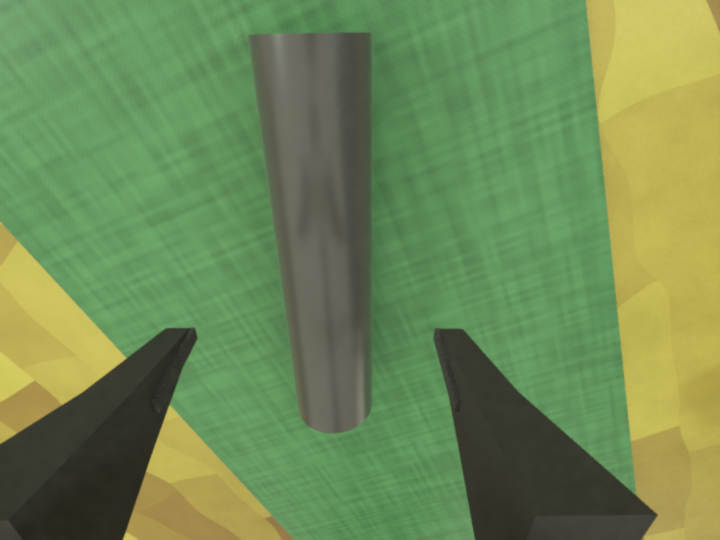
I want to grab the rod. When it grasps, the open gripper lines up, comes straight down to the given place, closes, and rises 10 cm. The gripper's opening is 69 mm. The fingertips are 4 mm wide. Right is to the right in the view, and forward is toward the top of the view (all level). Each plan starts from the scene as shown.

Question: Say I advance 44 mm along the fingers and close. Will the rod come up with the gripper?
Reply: Yes

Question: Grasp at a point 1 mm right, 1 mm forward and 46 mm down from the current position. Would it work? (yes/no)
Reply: yes

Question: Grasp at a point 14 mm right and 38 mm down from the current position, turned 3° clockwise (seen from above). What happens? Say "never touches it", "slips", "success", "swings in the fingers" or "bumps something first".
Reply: success

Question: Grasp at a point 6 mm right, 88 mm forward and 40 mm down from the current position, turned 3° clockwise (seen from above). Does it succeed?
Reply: No.

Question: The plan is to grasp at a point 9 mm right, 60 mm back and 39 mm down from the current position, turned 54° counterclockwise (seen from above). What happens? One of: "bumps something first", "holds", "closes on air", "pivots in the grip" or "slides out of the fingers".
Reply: slides out of the fingers

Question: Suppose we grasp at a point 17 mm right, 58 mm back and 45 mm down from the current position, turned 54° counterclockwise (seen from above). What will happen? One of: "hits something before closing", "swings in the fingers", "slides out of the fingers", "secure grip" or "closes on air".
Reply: slides out of the fingers
